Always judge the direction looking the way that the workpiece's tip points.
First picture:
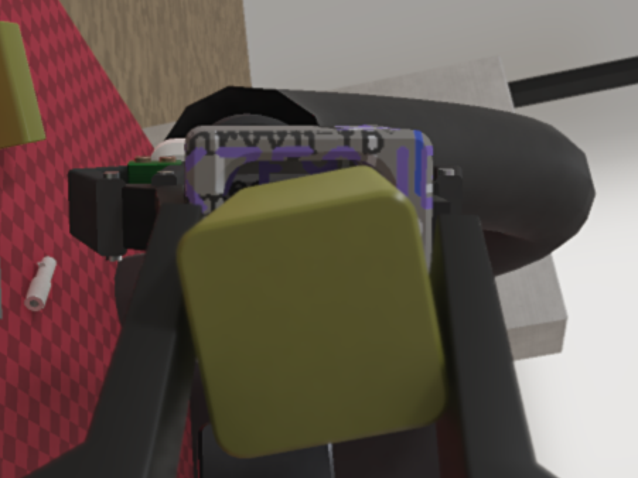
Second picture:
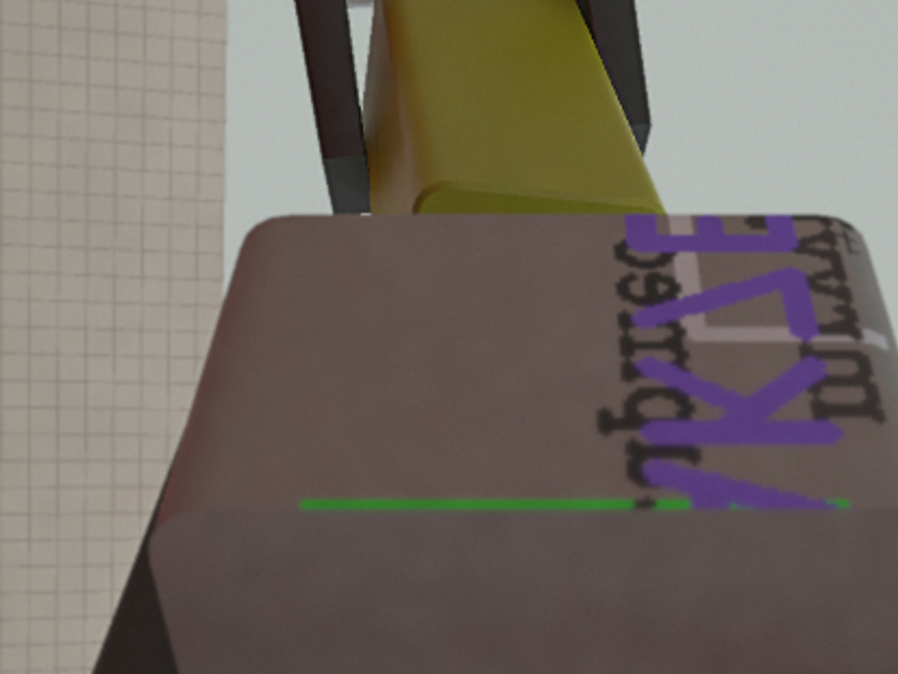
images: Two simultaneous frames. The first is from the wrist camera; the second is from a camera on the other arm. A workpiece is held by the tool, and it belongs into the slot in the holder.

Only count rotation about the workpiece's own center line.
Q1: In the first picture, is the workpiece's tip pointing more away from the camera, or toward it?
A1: Away
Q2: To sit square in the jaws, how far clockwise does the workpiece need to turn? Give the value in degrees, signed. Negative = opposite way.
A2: 13
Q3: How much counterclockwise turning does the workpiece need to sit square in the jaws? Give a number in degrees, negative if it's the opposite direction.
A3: -13
